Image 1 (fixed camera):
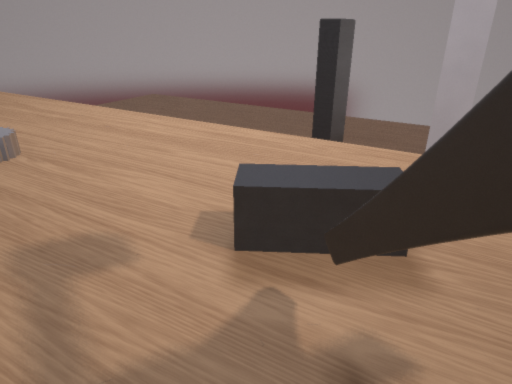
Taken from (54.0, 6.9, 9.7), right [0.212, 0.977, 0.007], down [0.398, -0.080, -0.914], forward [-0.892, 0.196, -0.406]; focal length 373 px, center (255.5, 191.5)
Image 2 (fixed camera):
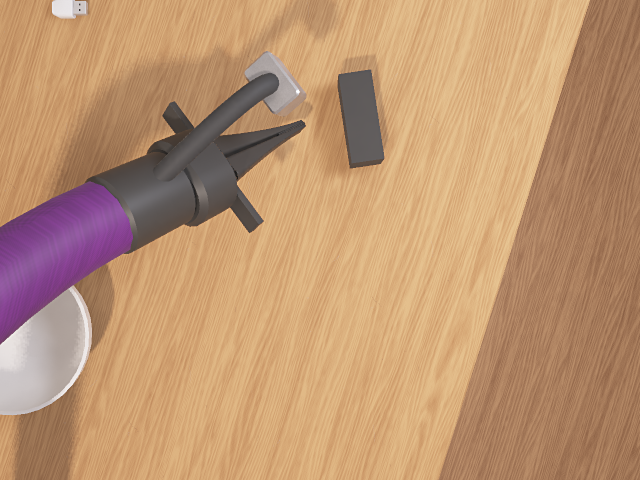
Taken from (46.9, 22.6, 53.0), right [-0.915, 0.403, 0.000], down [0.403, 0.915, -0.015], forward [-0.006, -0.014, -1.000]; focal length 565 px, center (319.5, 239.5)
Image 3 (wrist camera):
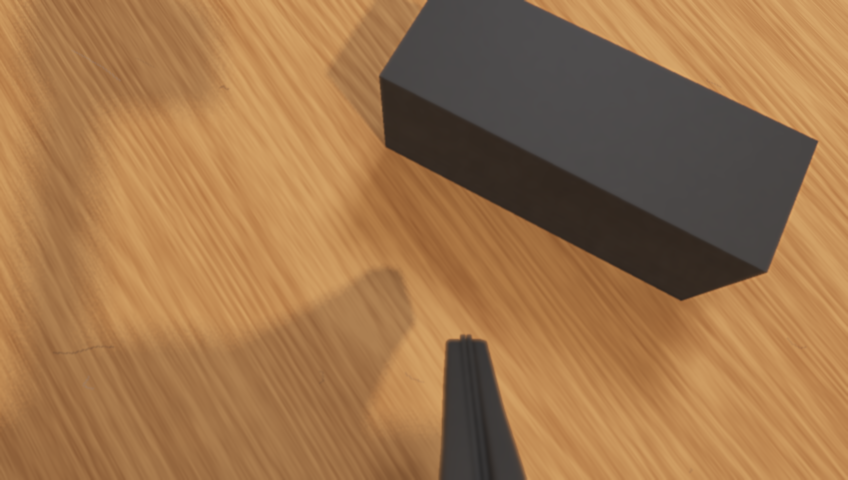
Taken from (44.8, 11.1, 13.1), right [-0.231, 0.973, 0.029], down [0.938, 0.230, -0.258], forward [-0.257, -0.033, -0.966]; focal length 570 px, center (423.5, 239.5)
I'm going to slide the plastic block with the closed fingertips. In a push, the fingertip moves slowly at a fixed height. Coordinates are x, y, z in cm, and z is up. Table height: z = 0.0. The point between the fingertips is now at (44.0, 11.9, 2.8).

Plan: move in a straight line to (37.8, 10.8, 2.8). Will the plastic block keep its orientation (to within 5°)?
No.

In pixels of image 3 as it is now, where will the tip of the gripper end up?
(472, 48)

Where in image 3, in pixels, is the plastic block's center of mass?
(573, 144)

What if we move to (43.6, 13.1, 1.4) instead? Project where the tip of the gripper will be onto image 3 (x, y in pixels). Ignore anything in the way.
(517, 352)

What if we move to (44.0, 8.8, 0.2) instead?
(314, 331)
